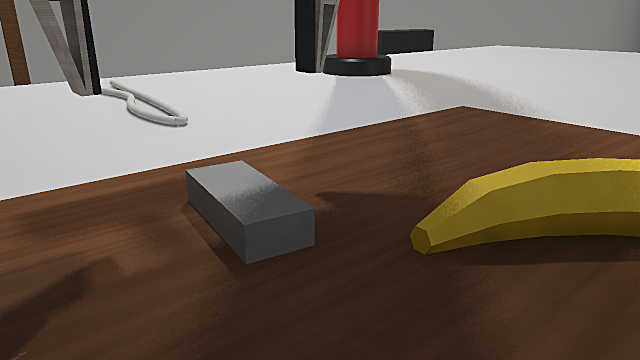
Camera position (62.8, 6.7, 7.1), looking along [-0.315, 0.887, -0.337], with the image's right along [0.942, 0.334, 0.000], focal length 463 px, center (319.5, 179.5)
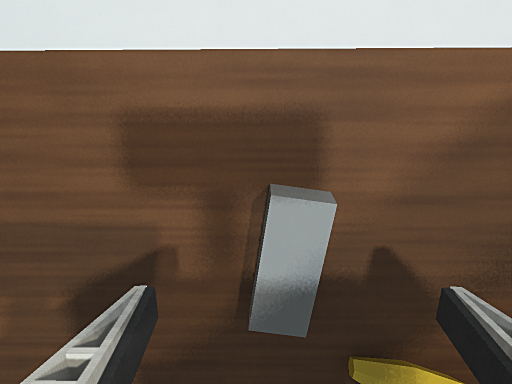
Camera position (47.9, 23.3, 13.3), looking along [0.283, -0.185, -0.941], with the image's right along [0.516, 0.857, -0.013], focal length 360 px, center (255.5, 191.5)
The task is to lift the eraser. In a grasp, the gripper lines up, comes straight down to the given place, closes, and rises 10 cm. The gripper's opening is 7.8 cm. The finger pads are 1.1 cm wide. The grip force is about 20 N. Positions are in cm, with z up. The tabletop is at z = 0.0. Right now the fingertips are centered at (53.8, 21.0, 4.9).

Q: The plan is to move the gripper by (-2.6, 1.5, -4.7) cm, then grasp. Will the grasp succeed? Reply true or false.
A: false
